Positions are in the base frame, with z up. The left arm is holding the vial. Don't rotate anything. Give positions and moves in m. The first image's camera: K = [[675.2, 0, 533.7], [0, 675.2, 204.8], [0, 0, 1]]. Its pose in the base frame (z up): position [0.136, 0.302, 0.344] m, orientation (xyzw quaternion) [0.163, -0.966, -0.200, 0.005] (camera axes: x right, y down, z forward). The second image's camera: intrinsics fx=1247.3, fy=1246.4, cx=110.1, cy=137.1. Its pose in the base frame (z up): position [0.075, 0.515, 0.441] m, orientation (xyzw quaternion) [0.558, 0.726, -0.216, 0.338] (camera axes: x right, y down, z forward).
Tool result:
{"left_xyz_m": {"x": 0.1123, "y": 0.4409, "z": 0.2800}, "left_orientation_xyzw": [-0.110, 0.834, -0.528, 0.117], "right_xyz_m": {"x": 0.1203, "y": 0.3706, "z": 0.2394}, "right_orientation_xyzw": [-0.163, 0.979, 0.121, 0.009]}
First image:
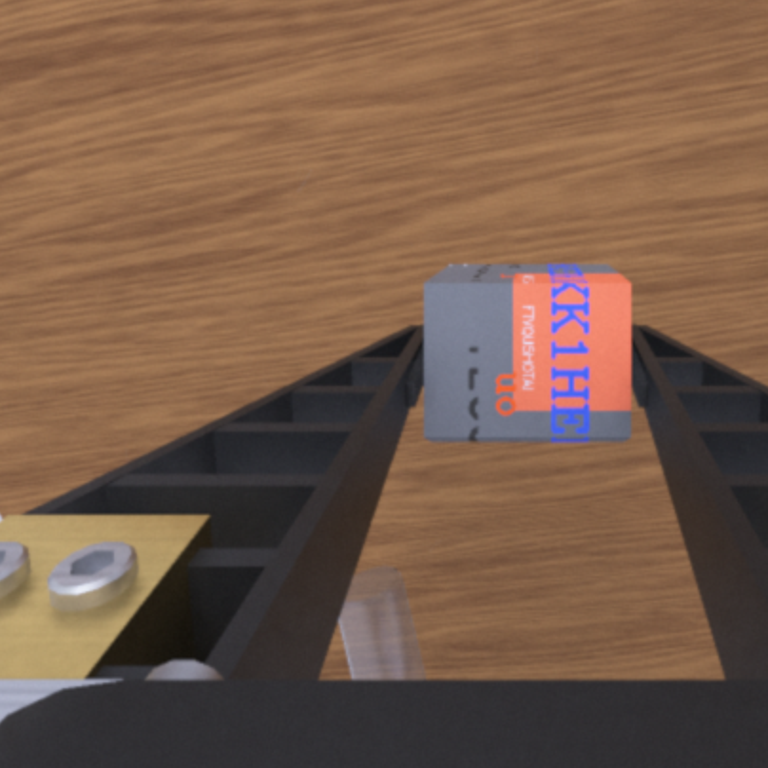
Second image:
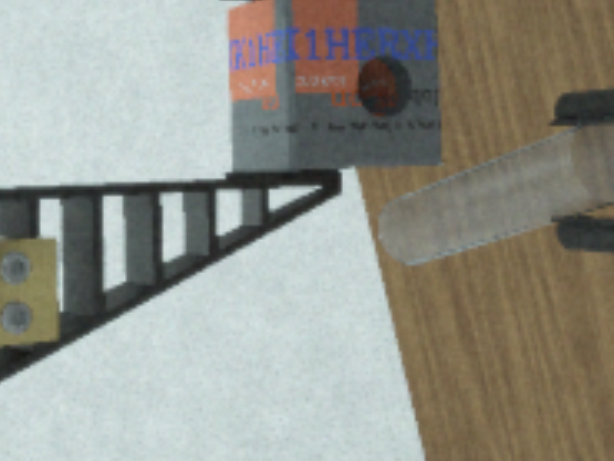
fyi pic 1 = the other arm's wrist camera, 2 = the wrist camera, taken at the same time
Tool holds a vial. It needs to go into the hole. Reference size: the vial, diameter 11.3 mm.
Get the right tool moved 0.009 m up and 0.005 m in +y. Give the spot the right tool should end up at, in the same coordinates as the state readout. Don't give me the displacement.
{"x": 0.1203, "y": 0.3756, "z": 0.2484}
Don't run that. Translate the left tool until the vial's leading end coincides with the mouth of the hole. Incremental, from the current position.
{"x": -0.0173, "y": -0.0253, "z": -0.0236}
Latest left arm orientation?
[-0.110, 0.834, -0.528, 0.117]
